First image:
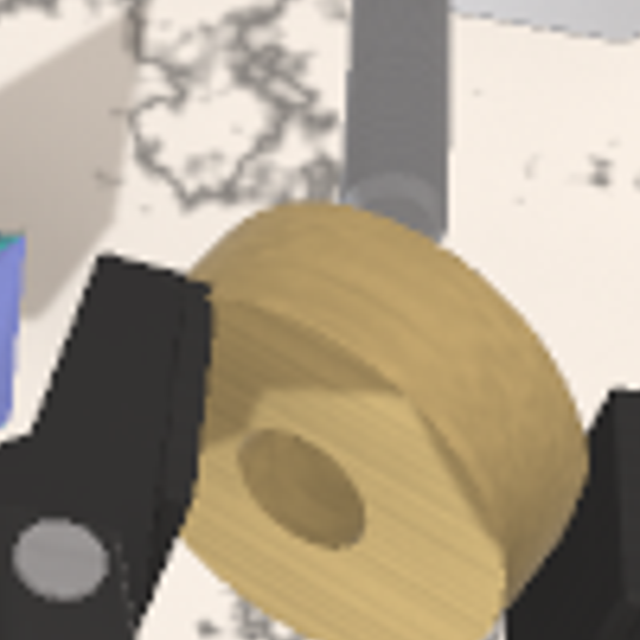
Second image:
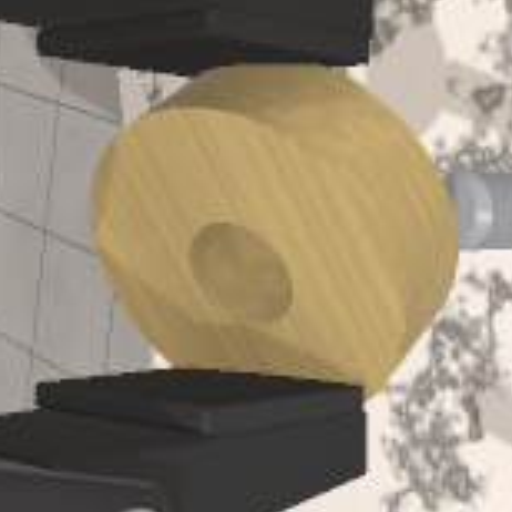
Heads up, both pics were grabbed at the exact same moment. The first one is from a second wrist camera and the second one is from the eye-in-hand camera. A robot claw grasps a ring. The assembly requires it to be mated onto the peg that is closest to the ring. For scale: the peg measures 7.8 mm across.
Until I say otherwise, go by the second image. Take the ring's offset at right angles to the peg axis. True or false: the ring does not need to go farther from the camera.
True
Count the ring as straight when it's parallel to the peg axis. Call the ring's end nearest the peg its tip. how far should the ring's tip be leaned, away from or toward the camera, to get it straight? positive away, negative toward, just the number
-13.9°
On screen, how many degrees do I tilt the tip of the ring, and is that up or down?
28.2°, down
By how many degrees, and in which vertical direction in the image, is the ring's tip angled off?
28.2° up
